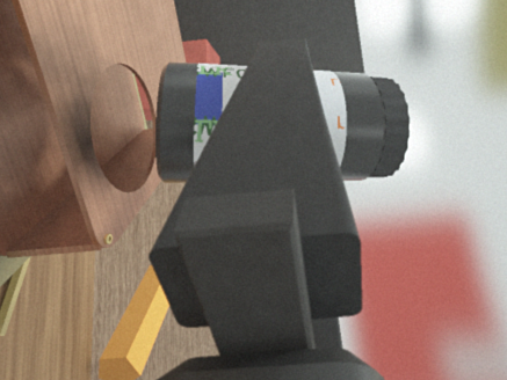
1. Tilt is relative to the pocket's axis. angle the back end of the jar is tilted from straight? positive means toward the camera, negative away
-16°

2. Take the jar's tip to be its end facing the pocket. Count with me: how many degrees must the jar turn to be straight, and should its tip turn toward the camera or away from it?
16 degrees, away from the camera.

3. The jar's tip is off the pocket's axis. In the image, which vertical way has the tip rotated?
Up

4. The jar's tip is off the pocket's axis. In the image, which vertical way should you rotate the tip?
Down

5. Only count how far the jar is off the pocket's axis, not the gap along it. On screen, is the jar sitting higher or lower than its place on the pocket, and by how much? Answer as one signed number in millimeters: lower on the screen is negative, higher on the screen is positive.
+1.0 mm

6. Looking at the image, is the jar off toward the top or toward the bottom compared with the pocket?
It's off toward the top of the image.

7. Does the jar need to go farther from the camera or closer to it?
Farther from the camera, by 6.3 mm.
